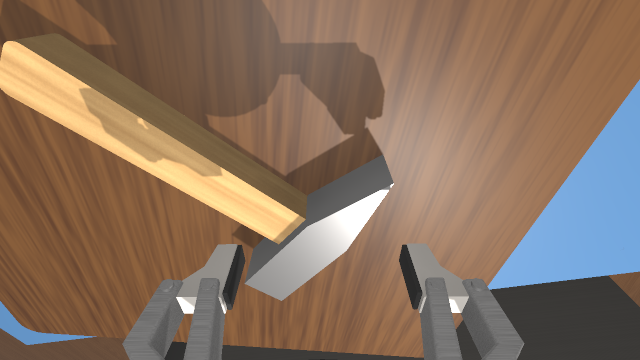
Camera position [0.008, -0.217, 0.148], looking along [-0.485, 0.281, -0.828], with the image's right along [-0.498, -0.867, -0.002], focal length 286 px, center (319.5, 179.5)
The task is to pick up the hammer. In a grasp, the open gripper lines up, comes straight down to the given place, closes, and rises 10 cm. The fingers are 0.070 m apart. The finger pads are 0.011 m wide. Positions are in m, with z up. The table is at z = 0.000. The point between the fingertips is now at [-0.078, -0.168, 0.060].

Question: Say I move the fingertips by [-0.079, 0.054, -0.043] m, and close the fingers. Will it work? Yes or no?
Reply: No

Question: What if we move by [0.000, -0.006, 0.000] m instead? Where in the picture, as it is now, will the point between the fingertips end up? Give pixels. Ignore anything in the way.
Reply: [334, 247]

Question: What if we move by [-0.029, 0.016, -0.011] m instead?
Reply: [322, 278]

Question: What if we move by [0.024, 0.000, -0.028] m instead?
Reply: [297, 179]

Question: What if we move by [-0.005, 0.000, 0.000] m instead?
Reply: [327, 258]
